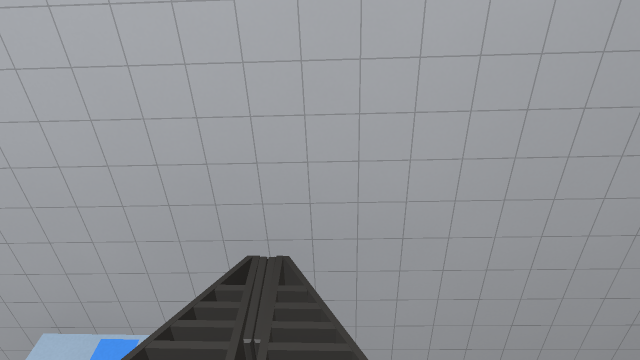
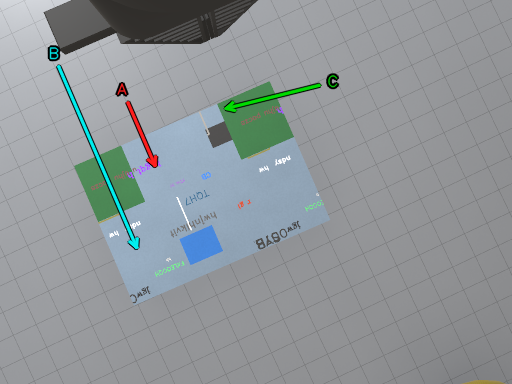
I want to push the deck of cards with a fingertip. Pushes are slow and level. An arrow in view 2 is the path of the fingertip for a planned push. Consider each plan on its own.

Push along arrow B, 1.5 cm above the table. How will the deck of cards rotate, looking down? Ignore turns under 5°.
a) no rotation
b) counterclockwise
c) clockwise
b

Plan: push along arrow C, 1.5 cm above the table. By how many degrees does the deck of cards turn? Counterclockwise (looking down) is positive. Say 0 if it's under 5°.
17
